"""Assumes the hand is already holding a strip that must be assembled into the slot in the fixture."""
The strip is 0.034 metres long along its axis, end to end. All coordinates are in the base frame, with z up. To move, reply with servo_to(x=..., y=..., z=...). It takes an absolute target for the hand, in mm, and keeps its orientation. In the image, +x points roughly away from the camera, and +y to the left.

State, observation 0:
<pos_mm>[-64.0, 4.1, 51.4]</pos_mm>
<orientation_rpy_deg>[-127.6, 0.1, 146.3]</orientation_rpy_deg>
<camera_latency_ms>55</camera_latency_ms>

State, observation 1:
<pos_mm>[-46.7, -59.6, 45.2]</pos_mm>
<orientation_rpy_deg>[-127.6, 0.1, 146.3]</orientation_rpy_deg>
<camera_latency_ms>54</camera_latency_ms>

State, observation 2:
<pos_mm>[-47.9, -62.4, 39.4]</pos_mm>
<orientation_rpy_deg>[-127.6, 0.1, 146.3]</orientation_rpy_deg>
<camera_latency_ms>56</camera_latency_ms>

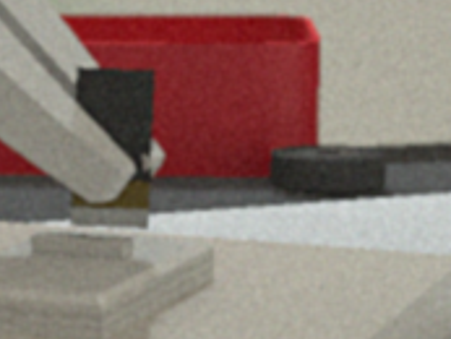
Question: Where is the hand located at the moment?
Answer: [-47.9, -62.4, 39.4]
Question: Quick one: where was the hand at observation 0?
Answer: [-64.0, 4.1, 51.4]
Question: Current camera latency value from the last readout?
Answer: 56 ms
